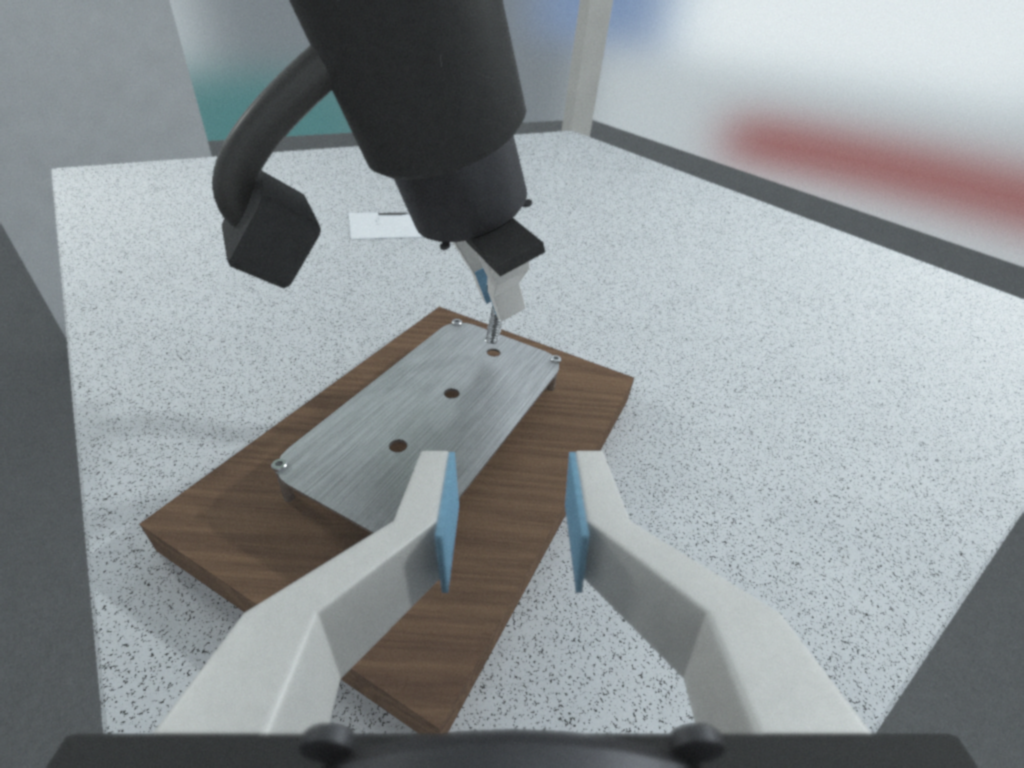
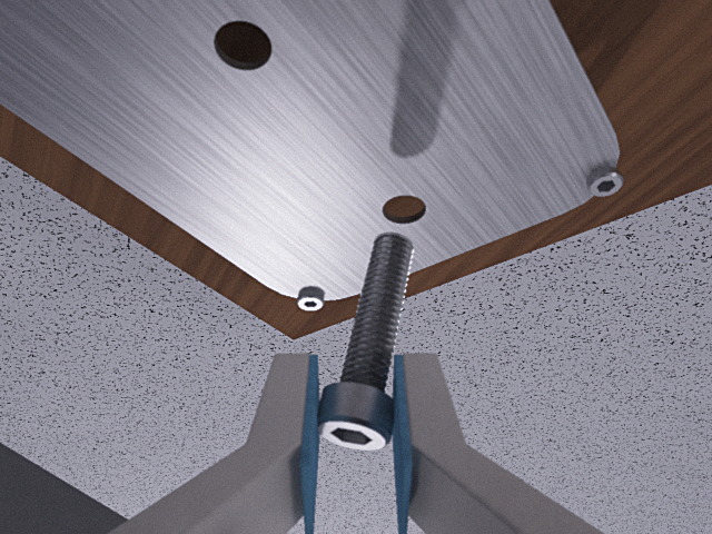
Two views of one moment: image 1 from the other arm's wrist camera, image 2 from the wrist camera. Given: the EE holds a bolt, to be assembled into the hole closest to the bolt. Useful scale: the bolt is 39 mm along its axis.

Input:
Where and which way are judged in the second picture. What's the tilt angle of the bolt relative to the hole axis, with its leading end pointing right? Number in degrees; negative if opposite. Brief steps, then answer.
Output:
Leading end at (393, 244)
30 mm back along its center line: (362, 386)
If it were straight, that would be at (400, 388)
The difference has a component of 37.6 px left
At about 6.09 px/mm, that's 37.6 / 6.09 = 6.2 mm
Its back end leans asin(6.2 / 30) = 12° that way, so its leading end points right
Answer: 12
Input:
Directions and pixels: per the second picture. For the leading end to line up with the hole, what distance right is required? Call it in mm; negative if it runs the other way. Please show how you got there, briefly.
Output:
Leading end at (393, 244), hole at (404, 209)
Gap along the axis ≈ 11.7 mm
Pushed straight in, it lands at (391, 198)
Its miss has a component of 11.7 px left
Scale that way ≈ 4.92 px/mm
Offset = 11.7 / 4.92 = 2.4 mm
Answer: 2.4
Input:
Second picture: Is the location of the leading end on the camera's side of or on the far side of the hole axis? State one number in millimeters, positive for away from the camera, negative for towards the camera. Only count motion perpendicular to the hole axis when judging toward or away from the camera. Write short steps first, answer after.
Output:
The second picture: leading end at (393, 244), hole at (404, 209)
The first picture: leading end at (491, 340), hole at (493, 352)
Let g be the gap along the axis, d the offset away from the second picture's camera, and s the offset to the right in the second picture
s ≈ -2.4 mm
In the second picture it looks 6.4 mm out along the axis: 0.76 g + 0.65 d + 0.01 s = 6.4
In the first picture it looks -1.9 mm across the axis (right is positive): 0.84 d - 0.54 s = -1.9
Solving: g = 11.7 mm, d = -3.8 mm
Answer: -3.8
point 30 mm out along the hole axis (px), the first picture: (497, 311)
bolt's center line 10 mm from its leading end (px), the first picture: (494, 328)
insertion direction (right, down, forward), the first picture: [-0.09, 0.78, 0.63]
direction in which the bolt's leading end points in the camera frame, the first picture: [-0.19, 0.64, 0.74]
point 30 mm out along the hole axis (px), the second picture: (411, 337)
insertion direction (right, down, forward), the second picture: [0.00, -0.81, 0.59]
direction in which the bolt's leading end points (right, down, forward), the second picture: [0.21, -0.80, 0.56]
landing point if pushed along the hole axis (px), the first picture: (490, 356)
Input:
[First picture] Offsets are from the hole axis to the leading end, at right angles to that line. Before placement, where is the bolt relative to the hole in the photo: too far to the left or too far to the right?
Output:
It's too far to the left.
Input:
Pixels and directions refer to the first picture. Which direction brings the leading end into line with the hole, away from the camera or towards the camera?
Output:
away
